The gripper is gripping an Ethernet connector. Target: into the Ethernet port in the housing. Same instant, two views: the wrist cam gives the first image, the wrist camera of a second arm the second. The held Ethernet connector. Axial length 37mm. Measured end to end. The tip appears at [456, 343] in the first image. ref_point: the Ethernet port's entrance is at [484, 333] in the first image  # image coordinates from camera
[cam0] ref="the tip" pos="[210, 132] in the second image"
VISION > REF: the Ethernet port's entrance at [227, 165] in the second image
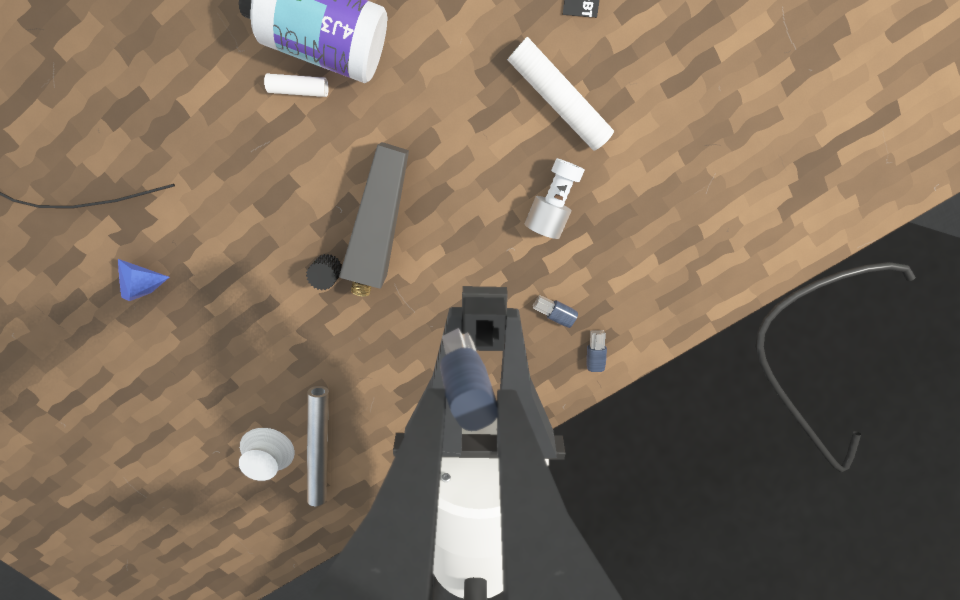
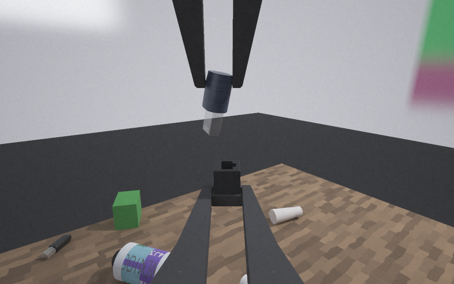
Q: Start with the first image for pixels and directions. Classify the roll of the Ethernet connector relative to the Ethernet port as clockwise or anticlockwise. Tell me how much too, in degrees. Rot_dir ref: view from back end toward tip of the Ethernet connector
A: Anticlockwise, 25°
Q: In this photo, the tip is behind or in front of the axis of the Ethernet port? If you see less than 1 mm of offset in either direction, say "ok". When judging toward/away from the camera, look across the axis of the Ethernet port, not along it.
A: In front
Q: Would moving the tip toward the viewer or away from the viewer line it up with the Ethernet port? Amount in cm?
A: Away, 0.67 cm
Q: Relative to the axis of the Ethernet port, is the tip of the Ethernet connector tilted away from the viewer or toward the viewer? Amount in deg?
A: Toward, 2°
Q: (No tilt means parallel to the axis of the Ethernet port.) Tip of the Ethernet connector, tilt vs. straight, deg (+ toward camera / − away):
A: 2°
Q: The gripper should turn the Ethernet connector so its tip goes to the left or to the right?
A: So the tip goes to the right.
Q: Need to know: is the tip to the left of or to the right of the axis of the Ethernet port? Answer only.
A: Left
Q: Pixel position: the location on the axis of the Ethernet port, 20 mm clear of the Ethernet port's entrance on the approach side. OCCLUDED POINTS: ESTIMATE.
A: [485, 360]
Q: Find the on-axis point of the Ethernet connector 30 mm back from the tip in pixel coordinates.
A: [470, 396]
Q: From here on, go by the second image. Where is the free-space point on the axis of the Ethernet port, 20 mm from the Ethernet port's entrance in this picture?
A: [227, 134]
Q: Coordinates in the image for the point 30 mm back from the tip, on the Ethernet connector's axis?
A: [218, 84]
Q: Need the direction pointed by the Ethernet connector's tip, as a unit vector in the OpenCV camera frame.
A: [-0.18, 0.92, 0.36]
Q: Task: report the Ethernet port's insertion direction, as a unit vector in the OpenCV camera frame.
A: [0.00, 0.94, 0.33]
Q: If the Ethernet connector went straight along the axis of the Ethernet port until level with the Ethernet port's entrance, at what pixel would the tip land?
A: [211, 160]
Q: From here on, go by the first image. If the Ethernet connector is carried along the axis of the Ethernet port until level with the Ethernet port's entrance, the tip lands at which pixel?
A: [458, 318]
